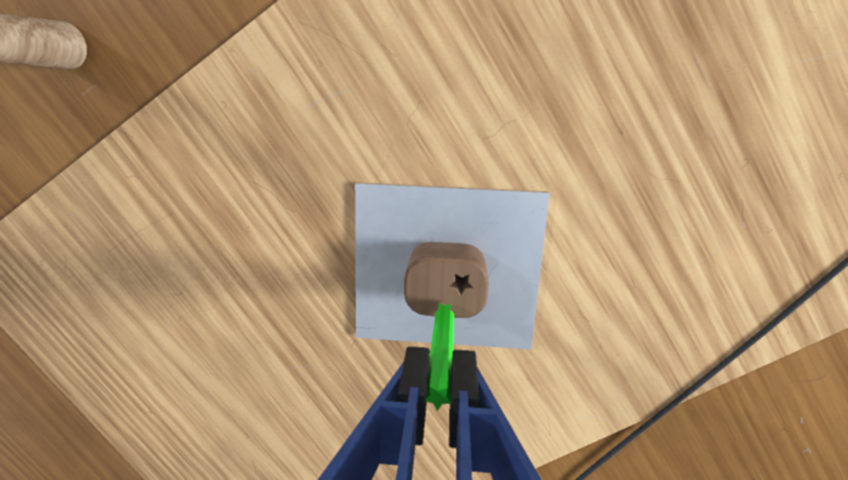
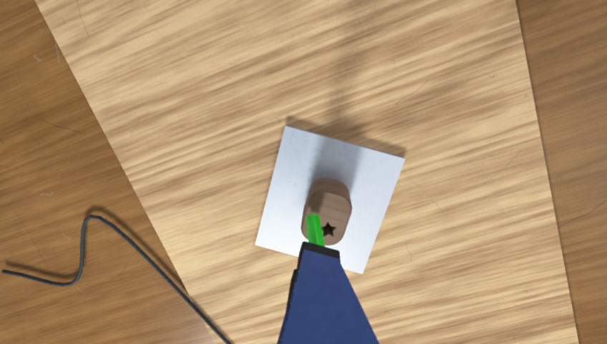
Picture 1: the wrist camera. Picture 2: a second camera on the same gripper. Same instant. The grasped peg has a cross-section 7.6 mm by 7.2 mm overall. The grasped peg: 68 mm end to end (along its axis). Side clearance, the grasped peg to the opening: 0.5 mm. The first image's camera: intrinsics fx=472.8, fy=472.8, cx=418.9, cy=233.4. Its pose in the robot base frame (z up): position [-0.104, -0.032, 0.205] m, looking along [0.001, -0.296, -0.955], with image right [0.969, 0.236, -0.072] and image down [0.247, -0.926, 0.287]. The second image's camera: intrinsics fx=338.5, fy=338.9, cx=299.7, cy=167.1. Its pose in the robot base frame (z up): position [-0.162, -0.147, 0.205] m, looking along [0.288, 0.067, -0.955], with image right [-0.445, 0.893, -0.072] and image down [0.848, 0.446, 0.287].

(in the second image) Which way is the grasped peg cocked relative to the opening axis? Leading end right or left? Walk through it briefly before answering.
Leading end at [312, 217]
20 mm back along its center line: [315, 235]
If it were straight, that would be at [311, 234]
The difference has a component of 4.0 px right
At about 1.96 px/mm, that's 4.0 / 1.96 = 2.0 mm
Its rear end leans asin(2.0 / 20) = 6° that way, so its leading end points left
Answer: Left
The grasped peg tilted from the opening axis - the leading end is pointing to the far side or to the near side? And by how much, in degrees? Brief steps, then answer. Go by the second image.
If it were straight, the grasped peg would be seen about 25° from end-on
It's seen about 26° from end-on
Its rear end leans 26 - 25 = 1° to the far side, so its leading end points to the near side
Answer: Near side, 1°
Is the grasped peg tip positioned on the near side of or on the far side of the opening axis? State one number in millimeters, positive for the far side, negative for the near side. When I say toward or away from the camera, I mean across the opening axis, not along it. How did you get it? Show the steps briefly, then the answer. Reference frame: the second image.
The second image: leading end at [312, 217], opening at [328, 229]
The first image: leading end at [444, 310], opening at [461, 283]
Let g be the gap along the axis, d the offset away from the second image's camera, and s the offset to the right in the second image
s ≈ -9.1 mm
In the second image it looks -6.7 mm out along the axis: 0.45 g + 0.89 d + 0.04 s = -6.7
In the first image it looks -7.1 mm across the axis (right is positive): 0.99 d - 0.15 s = -7.1
Solving: g = 2.8 mm, d = -8.6 mm
Answer: -8.6
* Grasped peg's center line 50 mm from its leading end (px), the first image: [440, 367]
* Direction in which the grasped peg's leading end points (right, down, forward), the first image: [0.08, -0.19, 0.98]
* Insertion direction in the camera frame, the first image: [0.07, -0.29, 0.96]
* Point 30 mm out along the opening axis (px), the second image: [328, 257]
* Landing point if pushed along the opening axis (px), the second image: [312, 215]
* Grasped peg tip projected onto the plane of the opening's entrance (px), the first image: [444, 307]
